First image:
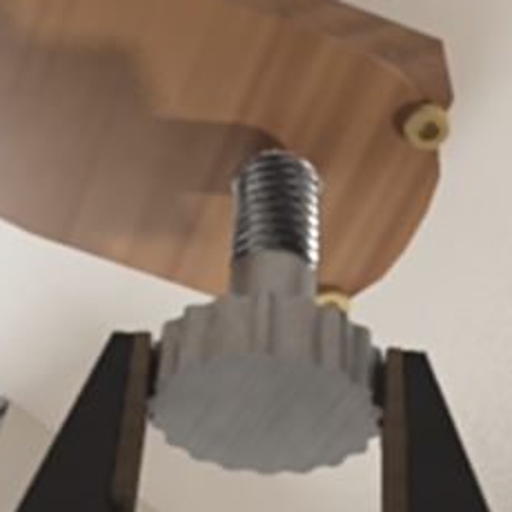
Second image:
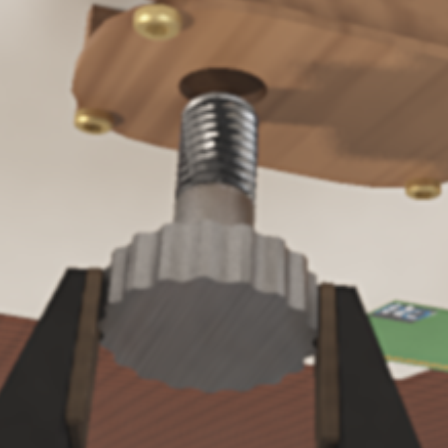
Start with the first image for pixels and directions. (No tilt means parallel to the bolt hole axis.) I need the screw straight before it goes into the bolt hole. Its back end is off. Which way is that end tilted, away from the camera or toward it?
Away from the camera.
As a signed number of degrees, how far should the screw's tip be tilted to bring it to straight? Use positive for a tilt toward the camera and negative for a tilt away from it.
-16°
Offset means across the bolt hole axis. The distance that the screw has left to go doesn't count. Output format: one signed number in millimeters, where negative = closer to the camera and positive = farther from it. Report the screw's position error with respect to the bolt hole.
-3
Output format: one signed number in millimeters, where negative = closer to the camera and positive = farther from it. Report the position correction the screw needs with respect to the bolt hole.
3
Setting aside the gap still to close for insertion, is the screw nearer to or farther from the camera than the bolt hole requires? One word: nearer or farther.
nearer
